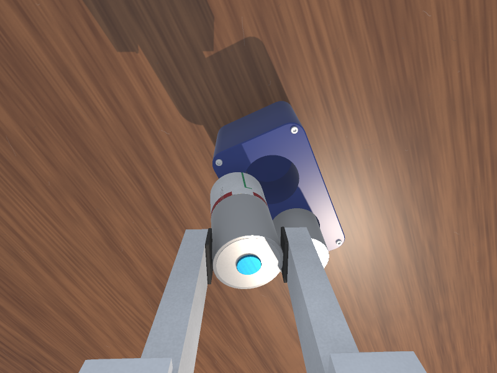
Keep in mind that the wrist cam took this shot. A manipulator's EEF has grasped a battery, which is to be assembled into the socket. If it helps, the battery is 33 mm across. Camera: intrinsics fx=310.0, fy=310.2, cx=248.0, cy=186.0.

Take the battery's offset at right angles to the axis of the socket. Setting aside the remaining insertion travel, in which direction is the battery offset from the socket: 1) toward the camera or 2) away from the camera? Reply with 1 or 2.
2
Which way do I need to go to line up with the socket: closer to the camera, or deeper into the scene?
Closer to the camera.
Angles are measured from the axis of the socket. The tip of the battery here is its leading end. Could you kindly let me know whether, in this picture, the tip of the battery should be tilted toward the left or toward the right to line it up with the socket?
The tip should be tilted toward the right.
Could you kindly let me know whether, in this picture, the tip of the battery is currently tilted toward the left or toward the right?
The tip is tilted toward the left.
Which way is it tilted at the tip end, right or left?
left
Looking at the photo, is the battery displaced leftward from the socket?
Yes
